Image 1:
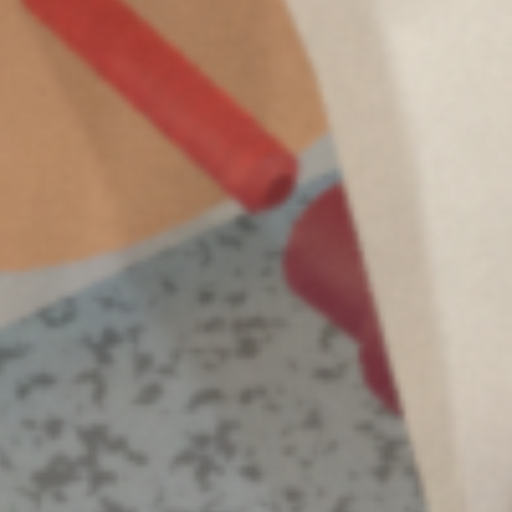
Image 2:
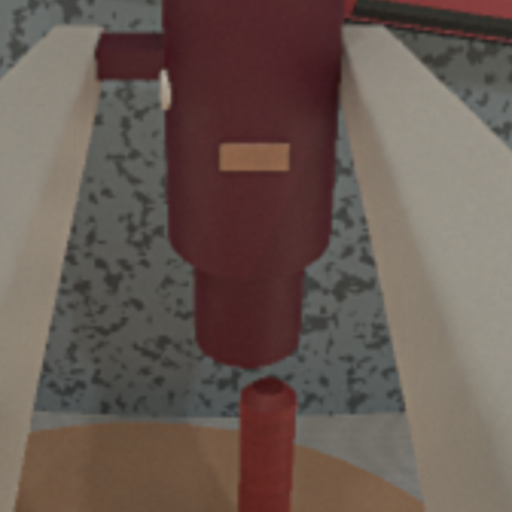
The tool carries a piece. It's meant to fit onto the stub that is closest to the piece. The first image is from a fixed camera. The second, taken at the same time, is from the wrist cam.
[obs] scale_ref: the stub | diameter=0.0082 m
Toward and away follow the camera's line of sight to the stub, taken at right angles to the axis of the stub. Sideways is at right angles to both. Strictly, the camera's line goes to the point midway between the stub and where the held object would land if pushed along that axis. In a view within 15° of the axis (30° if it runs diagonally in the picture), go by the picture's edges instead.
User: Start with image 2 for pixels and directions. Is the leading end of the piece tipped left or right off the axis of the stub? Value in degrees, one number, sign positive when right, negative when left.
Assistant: 0
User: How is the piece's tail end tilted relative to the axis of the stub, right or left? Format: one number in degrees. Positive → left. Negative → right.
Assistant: 0
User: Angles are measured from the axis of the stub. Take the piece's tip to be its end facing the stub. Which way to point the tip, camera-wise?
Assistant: Toward the camera.
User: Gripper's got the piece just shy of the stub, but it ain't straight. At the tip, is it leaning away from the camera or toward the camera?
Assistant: Away
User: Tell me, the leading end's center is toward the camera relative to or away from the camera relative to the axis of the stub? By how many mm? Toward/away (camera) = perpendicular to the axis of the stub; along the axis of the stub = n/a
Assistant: 3.6 mm away
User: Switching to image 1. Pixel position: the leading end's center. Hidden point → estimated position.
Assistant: (337, 239)
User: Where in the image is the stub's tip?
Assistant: (279, 191)
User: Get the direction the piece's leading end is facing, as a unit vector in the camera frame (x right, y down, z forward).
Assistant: [-0.60, -0.35, 0.72]
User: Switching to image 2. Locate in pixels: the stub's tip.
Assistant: (269, 385)
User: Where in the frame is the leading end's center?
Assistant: (247, 335)
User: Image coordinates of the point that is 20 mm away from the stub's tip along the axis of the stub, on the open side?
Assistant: (272, 267)
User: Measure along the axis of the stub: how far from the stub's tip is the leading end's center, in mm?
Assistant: 6.5 mm
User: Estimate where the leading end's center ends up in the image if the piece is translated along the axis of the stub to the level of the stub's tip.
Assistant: (246, 371)
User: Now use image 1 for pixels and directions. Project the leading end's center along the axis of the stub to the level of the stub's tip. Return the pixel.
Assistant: (301, 206)
